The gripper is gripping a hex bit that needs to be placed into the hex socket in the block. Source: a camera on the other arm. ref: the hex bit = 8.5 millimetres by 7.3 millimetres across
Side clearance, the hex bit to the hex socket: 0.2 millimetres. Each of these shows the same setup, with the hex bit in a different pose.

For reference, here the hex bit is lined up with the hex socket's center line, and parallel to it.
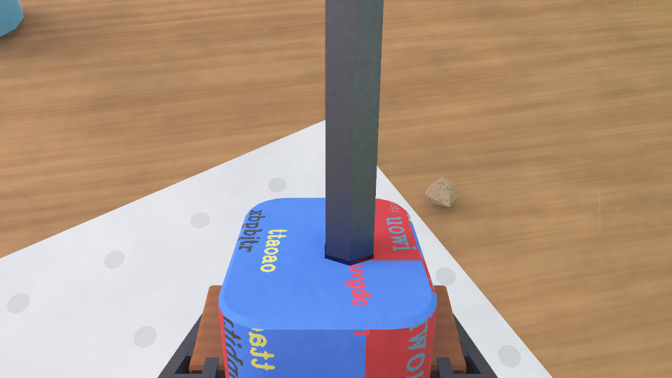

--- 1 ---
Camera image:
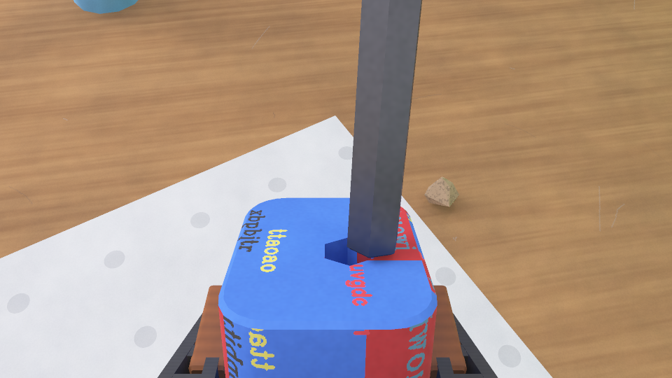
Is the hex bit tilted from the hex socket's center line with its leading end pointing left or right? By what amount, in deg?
2° left
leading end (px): (372, 246)
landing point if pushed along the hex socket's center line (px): (371, 251)

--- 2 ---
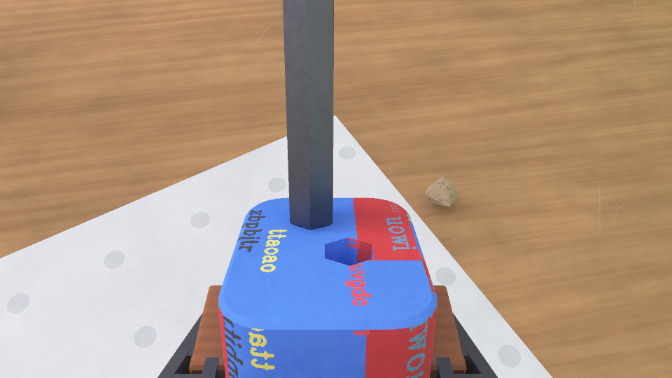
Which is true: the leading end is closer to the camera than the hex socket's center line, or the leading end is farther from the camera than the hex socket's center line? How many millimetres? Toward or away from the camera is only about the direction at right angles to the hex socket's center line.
10.4 mm farther
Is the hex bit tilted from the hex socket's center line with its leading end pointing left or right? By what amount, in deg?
0°
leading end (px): (311, 220)
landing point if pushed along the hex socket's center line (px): (311, 221)

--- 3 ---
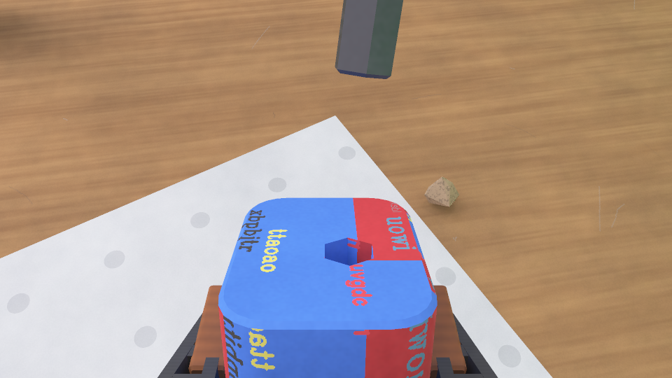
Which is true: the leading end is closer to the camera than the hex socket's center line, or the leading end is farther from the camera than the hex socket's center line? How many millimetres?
1.0 mm farther
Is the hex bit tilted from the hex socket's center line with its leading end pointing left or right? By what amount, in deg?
7° left
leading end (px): (361, 75)
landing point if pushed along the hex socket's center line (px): (357, 248)

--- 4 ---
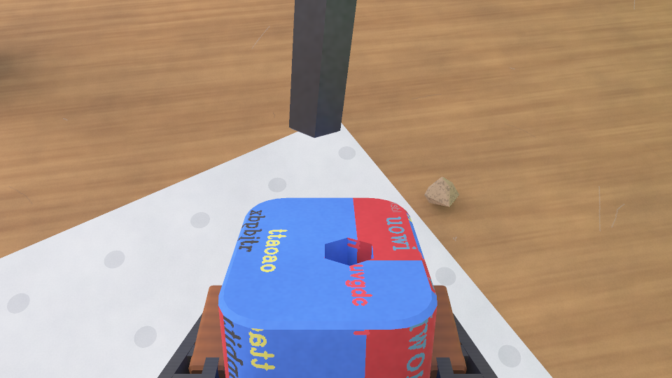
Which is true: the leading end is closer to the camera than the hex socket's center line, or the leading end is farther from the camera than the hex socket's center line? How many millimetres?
2.0 mm farther
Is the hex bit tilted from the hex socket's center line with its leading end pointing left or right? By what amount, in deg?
5° left
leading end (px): (314, 123)
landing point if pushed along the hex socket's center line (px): (315, 244)

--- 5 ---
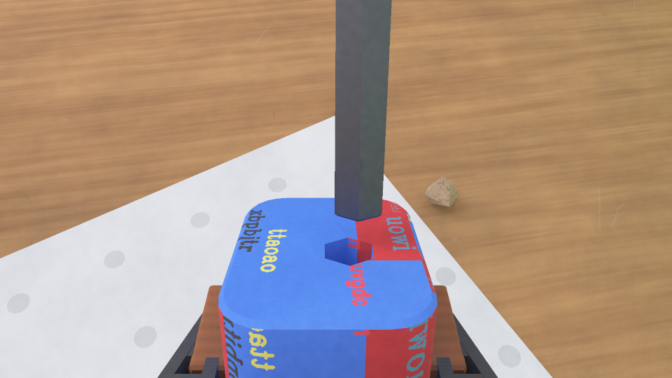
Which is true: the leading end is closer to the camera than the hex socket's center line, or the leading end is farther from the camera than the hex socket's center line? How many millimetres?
3.3 mm farther
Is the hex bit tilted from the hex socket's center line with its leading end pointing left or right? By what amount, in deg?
0°
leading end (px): (357, 211)
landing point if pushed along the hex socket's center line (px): (357, 241)

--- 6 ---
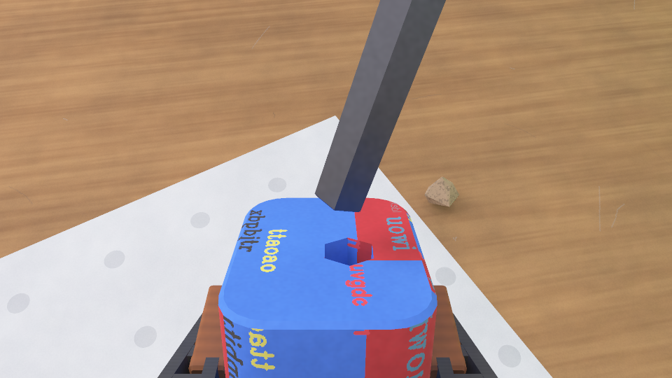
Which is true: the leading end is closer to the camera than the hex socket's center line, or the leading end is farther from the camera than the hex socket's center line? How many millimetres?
1.1 mm farther
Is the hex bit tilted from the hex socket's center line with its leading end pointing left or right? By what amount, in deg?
17° left
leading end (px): (339, 198)
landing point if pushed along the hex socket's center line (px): (338, 247)

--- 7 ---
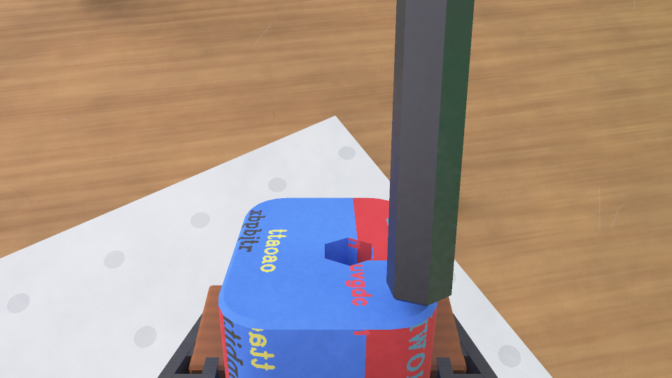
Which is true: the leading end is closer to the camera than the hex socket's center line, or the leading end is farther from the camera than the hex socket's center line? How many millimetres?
14.3 mm closer
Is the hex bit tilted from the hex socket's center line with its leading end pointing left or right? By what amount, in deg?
1° right
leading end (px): (417, 291)
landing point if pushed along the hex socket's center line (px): (416, 310)
